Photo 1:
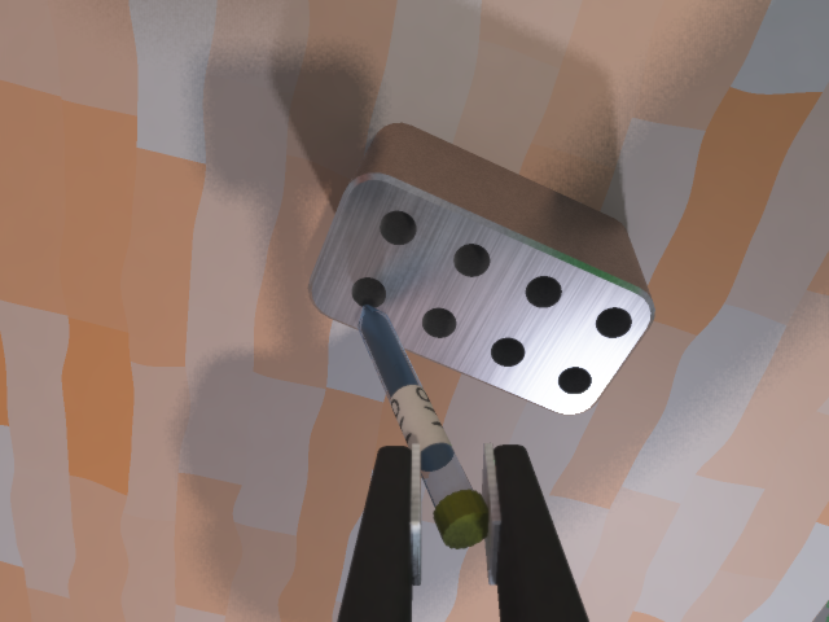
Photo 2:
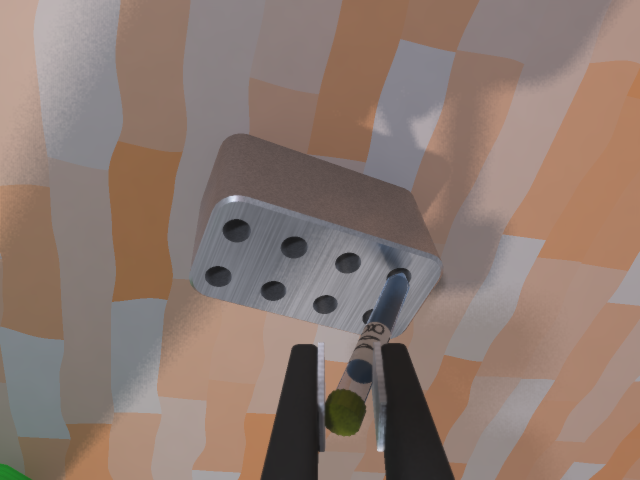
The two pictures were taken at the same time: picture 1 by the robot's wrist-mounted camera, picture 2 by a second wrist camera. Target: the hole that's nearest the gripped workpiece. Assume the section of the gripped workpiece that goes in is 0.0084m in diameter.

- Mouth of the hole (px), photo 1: (368, 293)
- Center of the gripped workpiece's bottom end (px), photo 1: (366, 307)
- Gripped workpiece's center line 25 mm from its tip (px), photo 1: (393, 366)
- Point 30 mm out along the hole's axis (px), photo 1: (348, 352)
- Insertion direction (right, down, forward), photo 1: [0.10, -0.49, 0.86]
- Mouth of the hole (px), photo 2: (398, 277)
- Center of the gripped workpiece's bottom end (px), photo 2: (402, 275)
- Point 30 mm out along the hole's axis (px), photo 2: (417, 335)
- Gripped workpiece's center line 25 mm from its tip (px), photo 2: (386, 312)
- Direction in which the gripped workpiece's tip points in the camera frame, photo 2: [0.32, -0.45, 0.84]
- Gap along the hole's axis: 2 mm
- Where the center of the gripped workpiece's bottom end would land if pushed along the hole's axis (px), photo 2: (400, 271)
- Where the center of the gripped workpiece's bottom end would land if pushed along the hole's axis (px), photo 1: (367, 303)
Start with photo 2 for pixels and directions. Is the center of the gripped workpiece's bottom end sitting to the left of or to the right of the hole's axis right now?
Right
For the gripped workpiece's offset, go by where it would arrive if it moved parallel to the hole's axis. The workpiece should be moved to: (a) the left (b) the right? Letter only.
a
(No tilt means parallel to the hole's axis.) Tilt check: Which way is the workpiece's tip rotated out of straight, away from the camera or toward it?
The tip is rotated 16° away from the camera.
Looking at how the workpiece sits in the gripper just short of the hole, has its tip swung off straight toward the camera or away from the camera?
Its tip has swung 16° away from the camera.
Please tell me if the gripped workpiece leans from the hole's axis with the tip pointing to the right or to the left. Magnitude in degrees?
20° right
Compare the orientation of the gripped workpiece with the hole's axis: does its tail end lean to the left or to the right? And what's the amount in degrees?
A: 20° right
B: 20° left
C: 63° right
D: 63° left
B
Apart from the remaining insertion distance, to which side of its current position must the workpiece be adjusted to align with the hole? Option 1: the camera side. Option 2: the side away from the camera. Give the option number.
2
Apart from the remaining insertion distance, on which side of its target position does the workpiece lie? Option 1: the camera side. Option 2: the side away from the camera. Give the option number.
1
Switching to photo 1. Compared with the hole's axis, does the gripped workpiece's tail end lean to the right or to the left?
Right
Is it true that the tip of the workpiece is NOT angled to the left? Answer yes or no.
no
